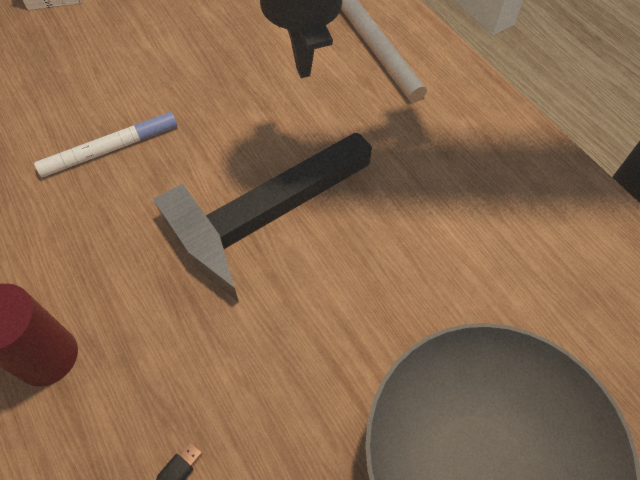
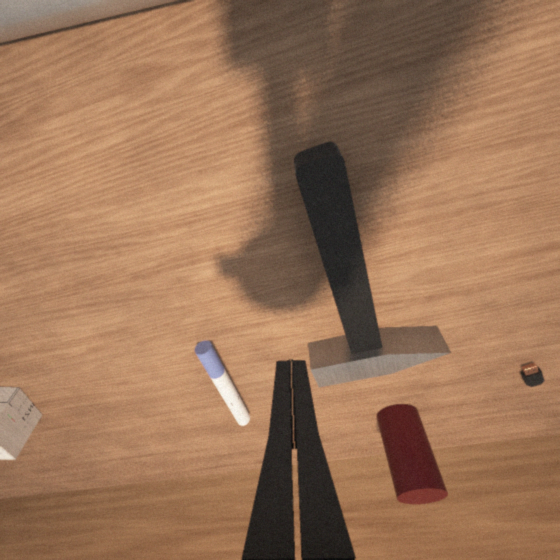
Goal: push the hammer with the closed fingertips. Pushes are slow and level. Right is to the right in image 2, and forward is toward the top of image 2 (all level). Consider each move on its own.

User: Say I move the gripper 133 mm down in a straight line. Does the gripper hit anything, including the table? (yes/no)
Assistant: yes

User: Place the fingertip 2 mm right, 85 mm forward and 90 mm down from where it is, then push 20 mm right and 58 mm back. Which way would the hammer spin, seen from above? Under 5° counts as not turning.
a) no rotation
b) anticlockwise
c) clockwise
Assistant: a

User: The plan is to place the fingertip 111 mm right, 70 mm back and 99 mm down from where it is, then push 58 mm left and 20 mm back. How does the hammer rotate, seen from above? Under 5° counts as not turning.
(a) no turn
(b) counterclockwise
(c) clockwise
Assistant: b

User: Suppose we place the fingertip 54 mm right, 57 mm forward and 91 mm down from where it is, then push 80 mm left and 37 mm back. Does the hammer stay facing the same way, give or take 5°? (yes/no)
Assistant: no

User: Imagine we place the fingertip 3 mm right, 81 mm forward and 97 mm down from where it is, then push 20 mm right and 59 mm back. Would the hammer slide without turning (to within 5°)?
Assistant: Yes.

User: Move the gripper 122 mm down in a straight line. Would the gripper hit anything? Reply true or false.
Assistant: true
